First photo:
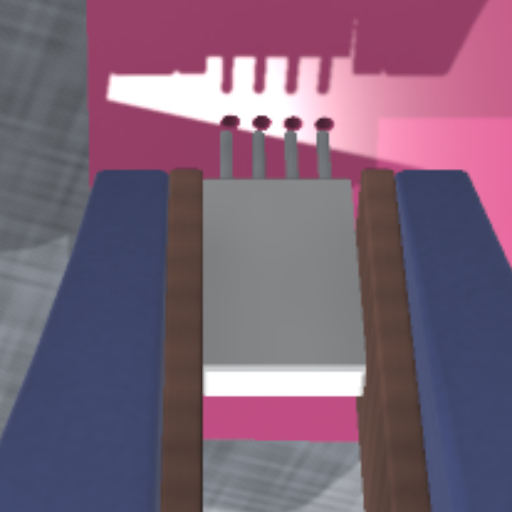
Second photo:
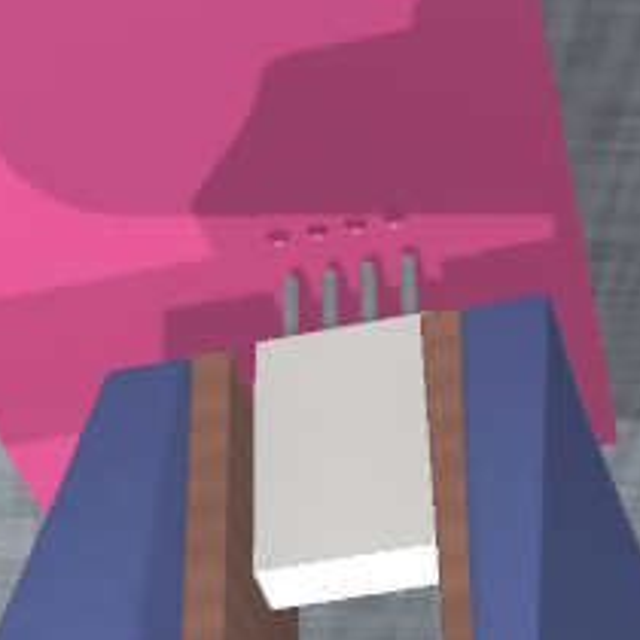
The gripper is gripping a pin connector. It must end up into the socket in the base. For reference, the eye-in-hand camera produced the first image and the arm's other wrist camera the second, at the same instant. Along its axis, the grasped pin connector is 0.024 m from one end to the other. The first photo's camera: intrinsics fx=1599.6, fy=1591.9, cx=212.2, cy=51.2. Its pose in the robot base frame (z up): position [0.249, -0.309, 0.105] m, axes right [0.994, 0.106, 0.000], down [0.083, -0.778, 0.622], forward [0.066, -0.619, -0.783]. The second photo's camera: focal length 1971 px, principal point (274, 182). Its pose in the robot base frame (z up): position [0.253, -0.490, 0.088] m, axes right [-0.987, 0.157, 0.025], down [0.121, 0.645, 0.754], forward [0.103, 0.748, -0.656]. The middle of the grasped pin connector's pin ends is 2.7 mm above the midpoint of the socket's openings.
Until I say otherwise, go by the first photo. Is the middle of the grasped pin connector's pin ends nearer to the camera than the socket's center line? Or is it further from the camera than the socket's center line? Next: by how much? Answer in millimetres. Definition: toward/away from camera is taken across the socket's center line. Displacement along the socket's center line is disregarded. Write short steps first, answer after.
The first photo: leading end at (274, 134), socket at (277, 123)
The second photo: leading end at (347, 270), socket at (336, 228)
Let g be the gap along the axis, d the offset away from the first photo's camera, and s the offset to the right in the first photo
s ≈ -0.3 mm
In the first photo it looks 0.8 mm out along the axis: 0.66 g + 0.75 d = 0.8
In the second photo it looks 2.7 mm out along the axis: 0.77 g - 0.62 d + 0.17 s = 2.7
Solving: g = 2.6 mm, d = -1.2 mm
Answer: nearer, 1.2 mm
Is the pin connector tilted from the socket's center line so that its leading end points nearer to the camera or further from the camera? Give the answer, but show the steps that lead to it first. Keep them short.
If it were straight, the pin connector would be seen about 42° from end-on
It's seen about 47° from end-on
Its tail end leans 47 - 42 = 5° further from the camera, so its leading end points nearer to the camera
Answer: nearer
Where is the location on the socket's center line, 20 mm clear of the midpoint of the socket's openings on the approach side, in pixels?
(286, 307)
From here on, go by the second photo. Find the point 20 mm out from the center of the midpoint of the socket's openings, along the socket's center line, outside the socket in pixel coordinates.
(351, 495)
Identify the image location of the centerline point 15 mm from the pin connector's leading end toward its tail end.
(354, 457)
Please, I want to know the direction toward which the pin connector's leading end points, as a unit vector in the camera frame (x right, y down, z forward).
[0.00, -0.69, 0.72]
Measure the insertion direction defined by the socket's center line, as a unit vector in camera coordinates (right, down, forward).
[-0.02, -0.75, 0.66]
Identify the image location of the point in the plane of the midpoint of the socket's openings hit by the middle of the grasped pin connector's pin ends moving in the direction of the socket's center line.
(345, 238)
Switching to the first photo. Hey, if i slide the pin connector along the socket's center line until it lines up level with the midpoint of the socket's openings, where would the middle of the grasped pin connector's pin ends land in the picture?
(273, 112)
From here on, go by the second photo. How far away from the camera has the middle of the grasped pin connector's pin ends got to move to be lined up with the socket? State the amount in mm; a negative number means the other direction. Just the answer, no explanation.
-1.1
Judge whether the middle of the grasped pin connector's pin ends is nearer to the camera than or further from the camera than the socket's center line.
further
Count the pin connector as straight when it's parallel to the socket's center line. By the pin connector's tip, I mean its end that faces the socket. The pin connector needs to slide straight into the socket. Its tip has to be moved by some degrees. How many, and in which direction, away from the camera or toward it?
5 degrees, toward the camera.
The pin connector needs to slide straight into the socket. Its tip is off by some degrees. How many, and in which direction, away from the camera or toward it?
5 degrees, away from the camera.
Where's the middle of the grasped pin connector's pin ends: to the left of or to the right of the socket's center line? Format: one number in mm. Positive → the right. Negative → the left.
0.6
